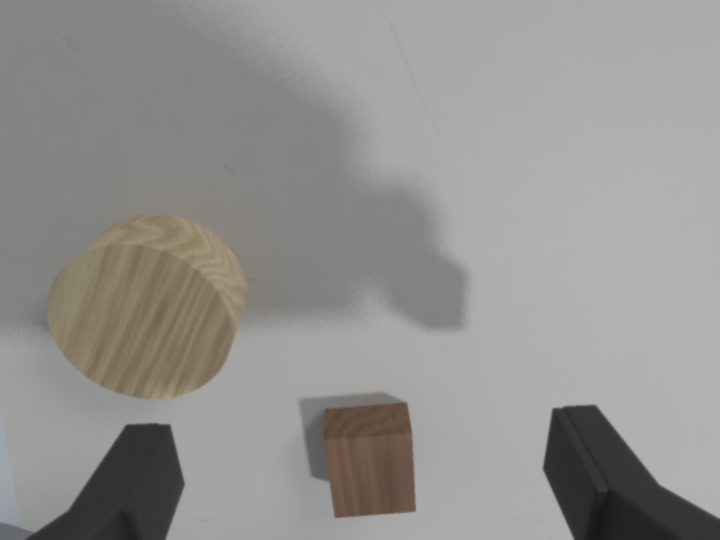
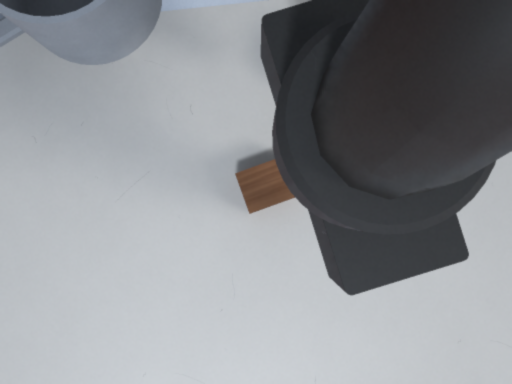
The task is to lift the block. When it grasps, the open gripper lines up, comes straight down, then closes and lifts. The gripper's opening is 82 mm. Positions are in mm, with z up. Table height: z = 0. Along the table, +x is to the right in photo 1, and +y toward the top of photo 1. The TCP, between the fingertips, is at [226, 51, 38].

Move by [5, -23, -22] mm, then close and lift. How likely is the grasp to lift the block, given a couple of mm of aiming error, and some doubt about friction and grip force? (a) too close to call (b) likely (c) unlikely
c

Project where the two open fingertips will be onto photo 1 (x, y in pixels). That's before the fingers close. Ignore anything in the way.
[230, 454] and [522, 442]

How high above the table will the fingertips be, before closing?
16 mm

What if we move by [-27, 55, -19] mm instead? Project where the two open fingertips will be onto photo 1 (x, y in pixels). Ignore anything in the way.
[35, 190] and [428, 175]

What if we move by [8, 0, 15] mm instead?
[199, 510] and [615, 492]

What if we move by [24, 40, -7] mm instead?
[279, 276] and [684, 260]

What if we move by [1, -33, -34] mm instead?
[230, 452] and [494, 441]

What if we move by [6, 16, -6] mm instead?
[201, 379] and [574, 363]

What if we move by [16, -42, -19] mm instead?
[275, 511] and [554, 499]

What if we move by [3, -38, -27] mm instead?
[234, 481] and [505, 469]
